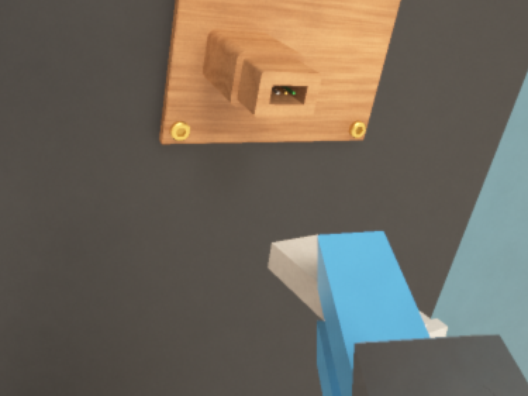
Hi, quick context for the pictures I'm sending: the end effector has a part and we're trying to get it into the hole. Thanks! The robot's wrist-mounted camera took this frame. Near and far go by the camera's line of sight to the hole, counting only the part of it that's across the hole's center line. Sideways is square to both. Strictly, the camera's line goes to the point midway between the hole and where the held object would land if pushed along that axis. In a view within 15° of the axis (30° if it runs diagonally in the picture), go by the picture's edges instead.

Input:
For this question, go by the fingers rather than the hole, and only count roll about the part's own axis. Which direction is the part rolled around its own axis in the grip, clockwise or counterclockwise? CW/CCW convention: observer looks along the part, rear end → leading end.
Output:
clockwise
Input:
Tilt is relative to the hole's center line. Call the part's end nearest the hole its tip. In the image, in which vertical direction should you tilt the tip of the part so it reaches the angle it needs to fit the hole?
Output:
Up
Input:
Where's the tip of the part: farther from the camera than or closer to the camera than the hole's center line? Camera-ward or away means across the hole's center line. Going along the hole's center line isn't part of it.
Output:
closer
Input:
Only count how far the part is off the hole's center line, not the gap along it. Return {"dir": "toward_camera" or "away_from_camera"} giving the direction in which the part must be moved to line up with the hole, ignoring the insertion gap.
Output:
{"dir": "away_from_camera"}
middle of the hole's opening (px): [288, 95]
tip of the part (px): [292, 250]
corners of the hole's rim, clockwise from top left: [272, 85], [308, 86], [303, 105], [268, 104]
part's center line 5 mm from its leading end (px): [308, 264]
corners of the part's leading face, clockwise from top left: [270, 241], [316, 233], [312, 257], [266, 266]
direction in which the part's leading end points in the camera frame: [-0.49, -0.27, 0.83]
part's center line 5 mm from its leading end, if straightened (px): [305, 267]
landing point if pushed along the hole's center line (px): [206, 138]
